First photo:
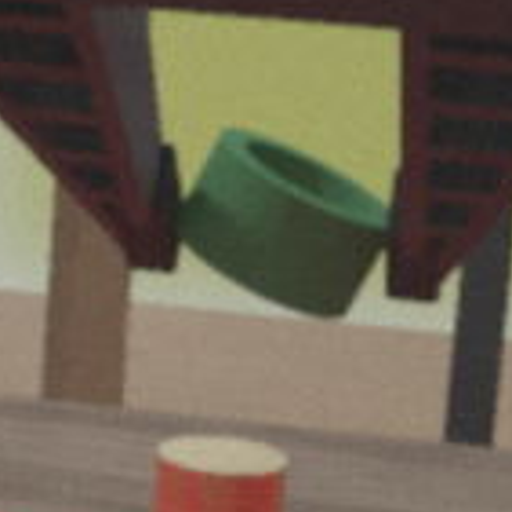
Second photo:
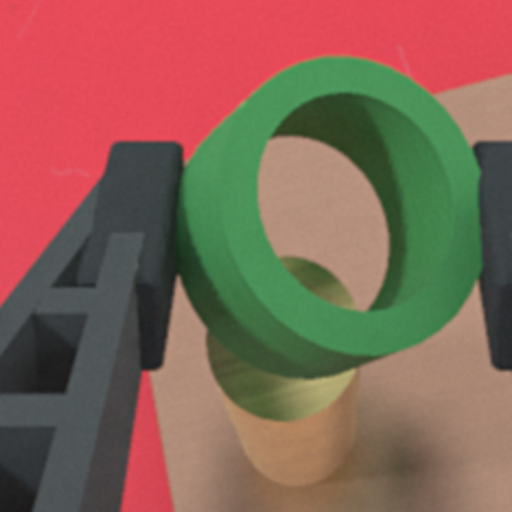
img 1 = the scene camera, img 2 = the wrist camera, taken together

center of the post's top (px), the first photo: (222,454)
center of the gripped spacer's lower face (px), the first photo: (259,268)
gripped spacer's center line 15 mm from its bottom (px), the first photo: (307,180)
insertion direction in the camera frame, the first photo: [-0.04, 0.98, 0.21]
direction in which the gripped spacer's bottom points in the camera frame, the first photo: [-0.41, 0.85, 0.33]
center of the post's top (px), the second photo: (283,336)
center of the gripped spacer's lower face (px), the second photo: (299,234)
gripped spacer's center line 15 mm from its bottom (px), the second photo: (356,198)
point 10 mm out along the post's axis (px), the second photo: (280,317)
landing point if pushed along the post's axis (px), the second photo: (305,297)
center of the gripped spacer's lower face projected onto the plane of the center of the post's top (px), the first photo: (244,448)

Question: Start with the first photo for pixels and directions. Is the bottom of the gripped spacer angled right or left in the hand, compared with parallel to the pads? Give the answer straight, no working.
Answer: left

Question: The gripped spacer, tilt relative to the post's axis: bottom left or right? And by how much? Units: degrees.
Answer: left, 23.0°

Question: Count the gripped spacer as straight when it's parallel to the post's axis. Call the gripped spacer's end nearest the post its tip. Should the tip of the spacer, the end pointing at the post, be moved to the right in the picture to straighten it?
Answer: Yes

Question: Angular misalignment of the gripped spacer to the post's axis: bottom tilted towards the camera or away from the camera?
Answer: away

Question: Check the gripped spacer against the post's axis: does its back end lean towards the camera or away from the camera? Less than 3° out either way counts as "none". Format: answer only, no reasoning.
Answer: towards

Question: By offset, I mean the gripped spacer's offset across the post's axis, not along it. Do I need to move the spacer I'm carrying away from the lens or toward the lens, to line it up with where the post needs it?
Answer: I need to move it toward the lens.

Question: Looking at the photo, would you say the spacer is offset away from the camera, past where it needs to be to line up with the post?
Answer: Yes

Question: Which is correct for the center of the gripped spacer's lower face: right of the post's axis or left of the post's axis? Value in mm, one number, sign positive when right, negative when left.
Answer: 3.1

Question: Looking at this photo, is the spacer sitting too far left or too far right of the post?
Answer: It's sitting too far right.

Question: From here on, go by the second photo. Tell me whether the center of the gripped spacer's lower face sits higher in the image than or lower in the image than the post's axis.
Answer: higher

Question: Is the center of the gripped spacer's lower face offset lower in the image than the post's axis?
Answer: no
